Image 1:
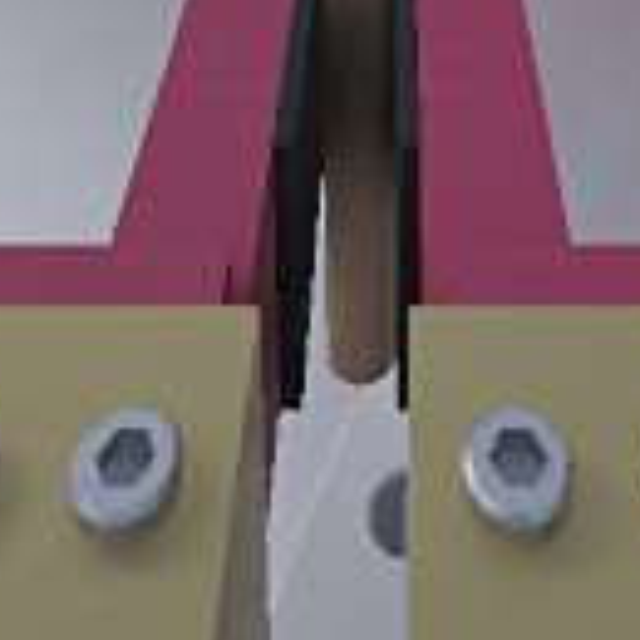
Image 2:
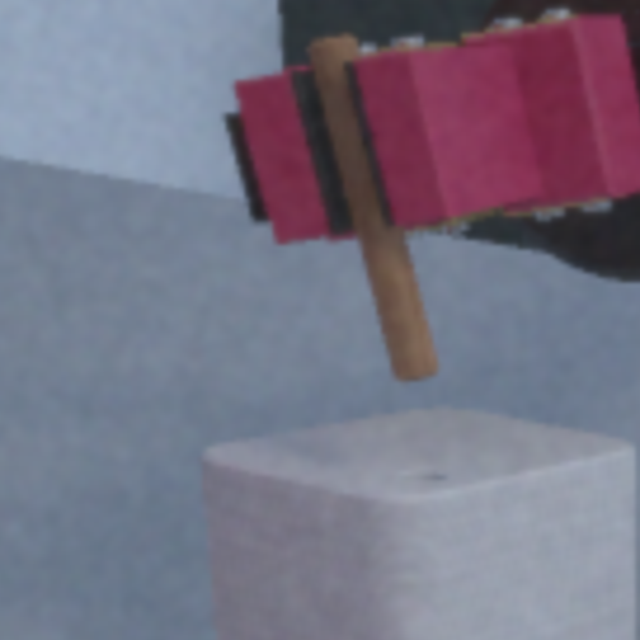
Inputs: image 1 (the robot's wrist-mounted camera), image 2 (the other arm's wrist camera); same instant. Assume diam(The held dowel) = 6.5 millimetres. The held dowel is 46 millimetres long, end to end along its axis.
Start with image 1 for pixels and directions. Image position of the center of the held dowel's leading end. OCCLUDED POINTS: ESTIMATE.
[361, 358]
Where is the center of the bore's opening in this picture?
[407, 509]
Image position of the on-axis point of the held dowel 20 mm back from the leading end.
[360, 174]
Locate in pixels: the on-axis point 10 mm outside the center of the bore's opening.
[384, 427]
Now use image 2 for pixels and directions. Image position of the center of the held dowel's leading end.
[418, 378]
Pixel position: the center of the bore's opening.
[423, 474]
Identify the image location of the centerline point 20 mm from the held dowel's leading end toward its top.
[381, 235]
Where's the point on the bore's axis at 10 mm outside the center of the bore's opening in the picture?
[420, 406]
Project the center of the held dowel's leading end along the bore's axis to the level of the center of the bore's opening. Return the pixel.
[422, 479]
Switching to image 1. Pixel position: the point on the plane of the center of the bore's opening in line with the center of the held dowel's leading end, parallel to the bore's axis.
[394, 476]
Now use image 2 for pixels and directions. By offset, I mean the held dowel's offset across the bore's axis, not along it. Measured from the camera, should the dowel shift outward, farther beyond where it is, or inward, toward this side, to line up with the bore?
Outward
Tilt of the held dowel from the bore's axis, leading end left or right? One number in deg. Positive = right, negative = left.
11.6
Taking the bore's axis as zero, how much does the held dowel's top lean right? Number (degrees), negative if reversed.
-11.6
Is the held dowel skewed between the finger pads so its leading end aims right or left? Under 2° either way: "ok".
ok
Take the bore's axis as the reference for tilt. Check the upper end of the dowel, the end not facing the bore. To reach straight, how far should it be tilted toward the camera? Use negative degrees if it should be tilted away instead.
4.2°
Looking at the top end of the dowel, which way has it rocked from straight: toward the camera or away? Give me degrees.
Away from the camera, 4.2°
